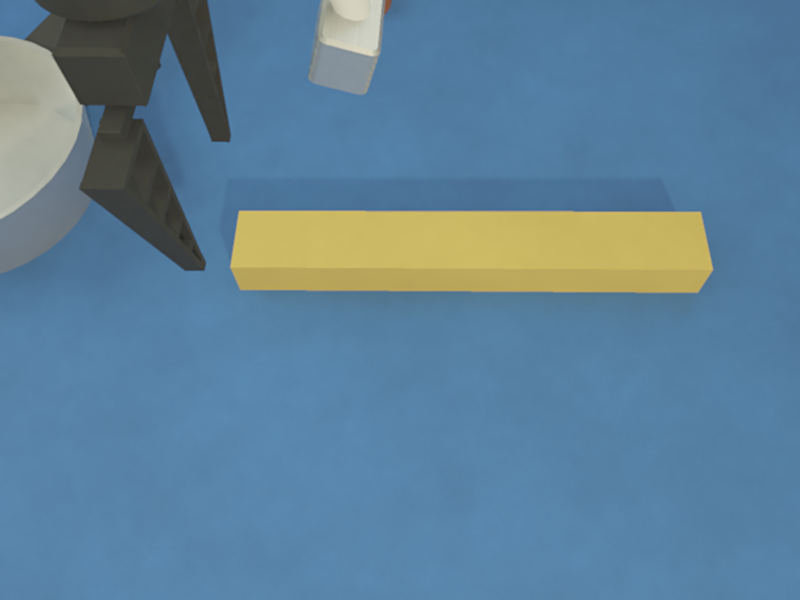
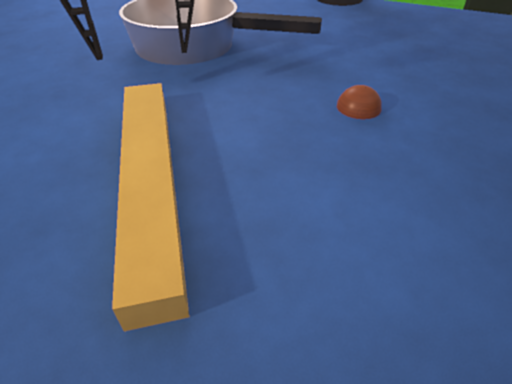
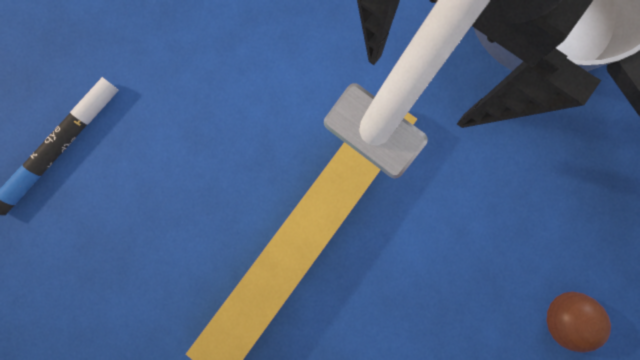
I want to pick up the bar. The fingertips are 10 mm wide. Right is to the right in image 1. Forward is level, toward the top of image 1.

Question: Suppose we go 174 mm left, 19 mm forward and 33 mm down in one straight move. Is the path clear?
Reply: No.
